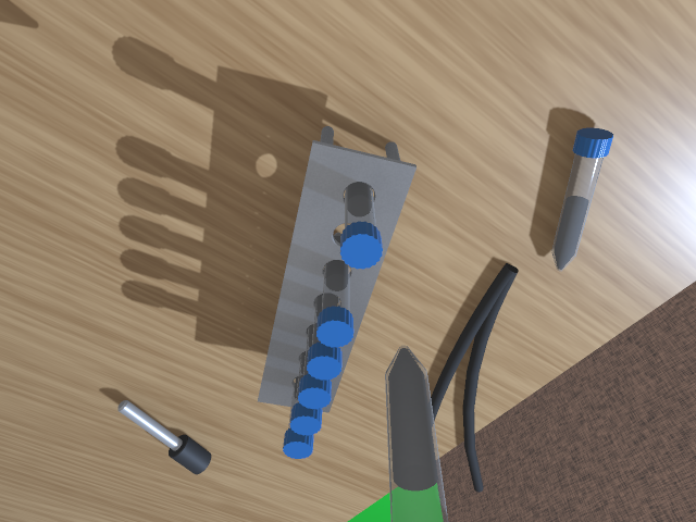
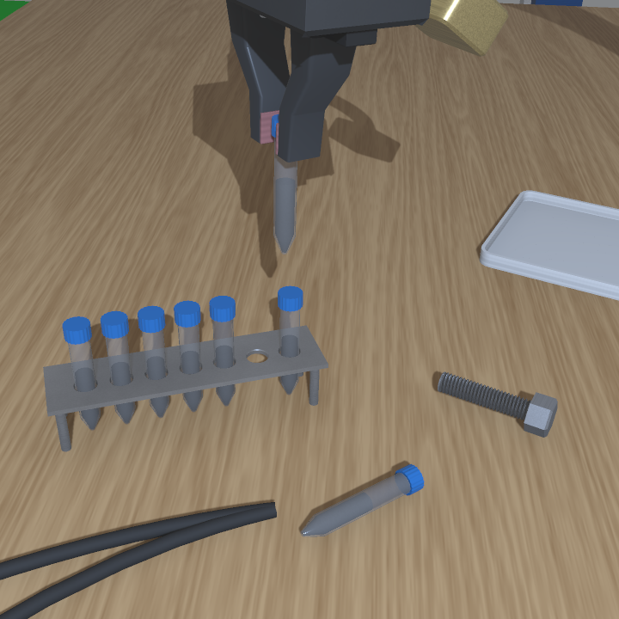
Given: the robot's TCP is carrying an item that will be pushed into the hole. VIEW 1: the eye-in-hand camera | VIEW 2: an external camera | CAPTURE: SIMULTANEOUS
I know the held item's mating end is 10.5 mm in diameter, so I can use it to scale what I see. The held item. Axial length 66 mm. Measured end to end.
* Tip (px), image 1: (403, 348)
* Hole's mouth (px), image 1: (347, 236)
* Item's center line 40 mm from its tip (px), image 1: (417, 495)
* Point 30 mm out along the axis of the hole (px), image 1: (347, 283)
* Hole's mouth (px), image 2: (257, 356)
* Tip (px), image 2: (284, 253)
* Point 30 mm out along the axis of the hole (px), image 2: (256, 308)
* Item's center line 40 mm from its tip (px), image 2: (285, 173)
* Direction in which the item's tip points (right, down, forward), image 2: [-0.03, 0.86, 0.51]
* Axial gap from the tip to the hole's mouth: 67 mm
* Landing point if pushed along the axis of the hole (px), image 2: (283, 366)
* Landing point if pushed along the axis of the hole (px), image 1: (386, 220)
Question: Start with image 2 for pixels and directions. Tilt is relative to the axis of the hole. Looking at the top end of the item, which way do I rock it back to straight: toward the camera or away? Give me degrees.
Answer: Toward the camera, 3°
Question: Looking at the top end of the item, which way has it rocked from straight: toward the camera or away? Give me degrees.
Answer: Away from the camera, 3°
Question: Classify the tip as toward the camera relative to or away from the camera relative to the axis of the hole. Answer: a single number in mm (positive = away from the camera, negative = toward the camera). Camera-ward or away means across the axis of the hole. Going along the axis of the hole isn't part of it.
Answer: -10
